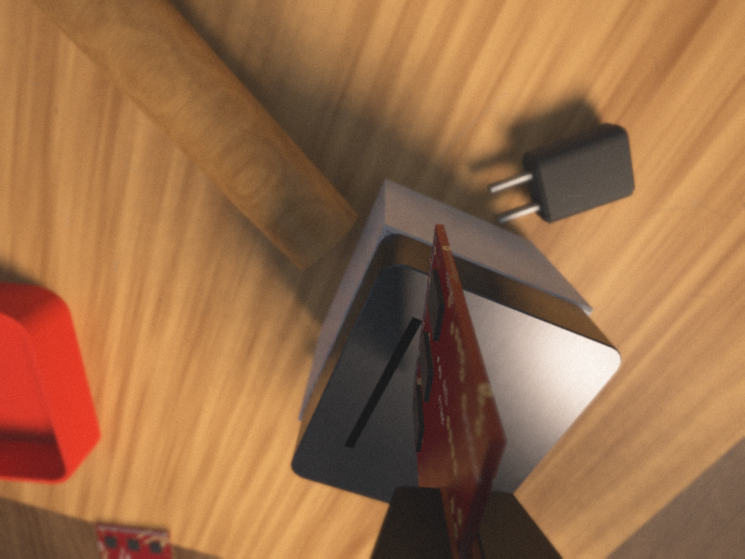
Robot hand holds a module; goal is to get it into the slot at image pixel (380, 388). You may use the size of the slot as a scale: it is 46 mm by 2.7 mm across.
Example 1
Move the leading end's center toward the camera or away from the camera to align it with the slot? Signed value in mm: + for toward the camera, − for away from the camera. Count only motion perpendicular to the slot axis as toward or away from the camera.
-24.4
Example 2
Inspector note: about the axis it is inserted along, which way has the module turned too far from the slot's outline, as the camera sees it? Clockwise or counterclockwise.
counterclockwise
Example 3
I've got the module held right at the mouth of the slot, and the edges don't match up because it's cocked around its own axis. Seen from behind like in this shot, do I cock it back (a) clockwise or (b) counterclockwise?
a
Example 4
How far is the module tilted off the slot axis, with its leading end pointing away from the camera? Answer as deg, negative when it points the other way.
-5
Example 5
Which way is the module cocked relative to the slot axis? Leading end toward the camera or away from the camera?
Toward
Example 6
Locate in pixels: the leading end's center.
(425, 318)
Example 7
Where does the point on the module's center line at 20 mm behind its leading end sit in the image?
(435, 385)
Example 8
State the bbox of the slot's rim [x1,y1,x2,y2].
[343, 316, 422, 448]
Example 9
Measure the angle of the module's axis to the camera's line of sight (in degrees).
37
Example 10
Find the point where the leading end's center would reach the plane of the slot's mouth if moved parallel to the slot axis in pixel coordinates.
(423, 304)
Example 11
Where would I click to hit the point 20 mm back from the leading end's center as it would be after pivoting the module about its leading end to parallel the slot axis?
(436, 377)
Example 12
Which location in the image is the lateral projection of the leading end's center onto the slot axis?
(379, 405)
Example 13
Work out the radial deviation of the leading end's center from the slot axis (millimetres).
27.1
